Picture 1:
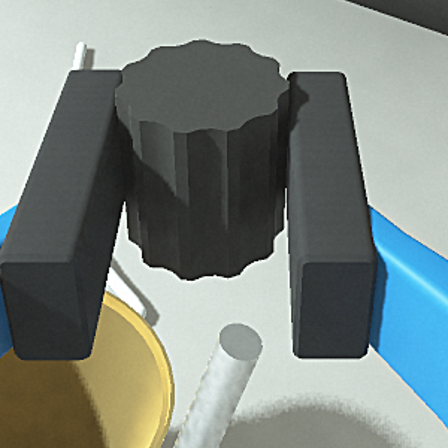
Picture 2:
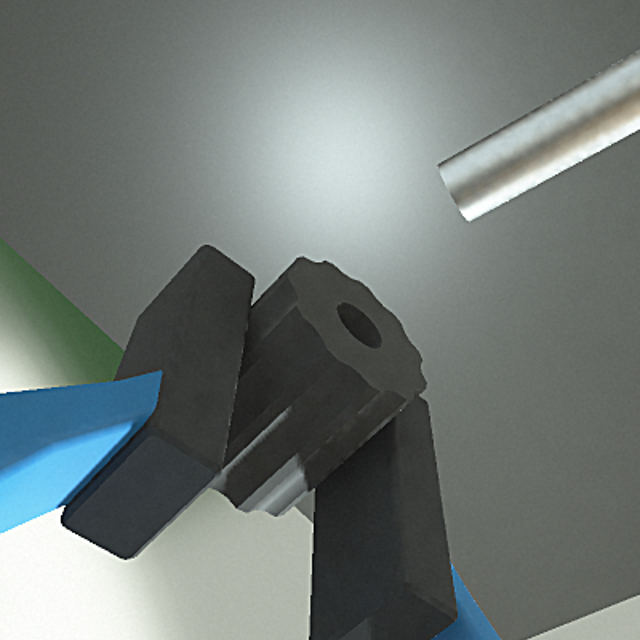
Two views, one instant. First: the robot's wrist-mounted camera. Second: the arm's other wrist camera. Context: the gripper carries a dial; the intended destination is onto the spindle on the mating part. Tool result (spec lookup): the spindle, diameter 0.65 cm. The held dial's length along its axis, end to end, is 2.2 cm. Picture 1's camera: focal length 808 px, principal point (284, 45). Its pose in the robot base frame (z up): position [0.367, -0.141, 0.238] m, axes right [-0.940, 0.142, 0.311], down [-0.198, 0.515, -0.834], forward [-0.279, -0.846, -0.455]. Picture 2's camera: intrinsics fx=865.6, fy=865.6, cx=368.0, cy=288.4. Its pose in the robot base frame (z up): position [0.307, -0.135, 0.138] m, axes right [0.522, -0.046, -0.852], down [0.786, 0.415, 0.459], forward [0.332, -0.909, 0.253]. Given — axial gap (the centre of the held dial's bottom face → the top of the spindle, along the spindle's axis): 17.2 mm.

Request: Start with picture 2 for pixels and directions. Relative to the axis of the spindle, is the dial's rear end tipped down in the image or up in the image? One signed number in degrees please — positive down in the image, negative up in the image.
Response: 15
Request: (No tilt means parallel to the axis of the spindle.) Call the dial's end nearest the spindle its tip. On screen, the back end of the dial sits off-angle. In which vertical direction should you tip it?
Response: Up
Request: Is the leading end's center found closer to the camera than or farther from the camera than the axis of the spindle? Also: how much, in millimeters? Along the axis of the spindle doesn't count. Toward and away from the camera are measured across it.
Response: 7.2 mm farther
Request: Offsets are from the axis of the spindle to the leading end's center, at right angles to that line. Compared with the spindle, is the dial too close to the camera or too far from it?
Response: Too far
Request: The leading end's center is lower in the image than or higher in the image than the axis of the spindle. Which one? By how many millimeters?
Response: 7.6 mm lower
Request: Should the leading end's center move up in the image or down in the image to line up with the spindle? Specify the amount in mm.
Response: 7.6 mm up
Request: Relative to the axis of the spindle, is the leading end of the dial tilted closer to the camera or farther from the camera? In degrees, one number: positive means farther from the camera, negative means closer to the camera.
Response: -7
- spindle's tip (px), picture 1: (240, 341)
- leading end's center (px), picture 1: (206, 223)
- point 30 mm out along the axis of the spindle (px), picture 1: (309, 182)
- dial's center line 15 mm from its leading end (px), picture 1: (204, 132)
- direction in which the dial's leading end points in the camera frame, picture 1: [-0.03, 0.87, 0.50]
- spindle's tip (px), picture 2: (454, 192)
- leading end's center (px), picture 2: (359, 325)
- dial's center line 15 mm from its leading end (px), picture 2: (276, 405)
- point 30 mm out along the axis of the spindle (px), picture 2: (211, 327)
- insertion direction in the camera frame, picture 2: [0.85, -0.46, -0.25]
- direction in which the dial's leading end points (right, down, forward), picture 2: [0.67, -0.65, -0.36]
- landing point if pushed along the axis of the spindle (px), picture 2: (495, 253)
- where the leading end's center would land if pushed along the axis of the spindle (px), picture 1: (174, 310)
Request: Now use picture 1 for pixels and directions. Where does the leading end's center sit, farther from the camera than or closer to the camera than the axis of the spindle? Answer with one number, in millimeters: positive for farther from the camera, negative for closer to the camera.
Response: 0.6
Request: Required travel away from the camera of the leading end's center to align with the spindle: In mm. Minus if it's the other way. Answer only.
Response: -0.6
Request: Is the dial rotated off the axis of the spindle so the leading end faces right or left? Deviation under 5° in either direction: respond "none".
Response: right
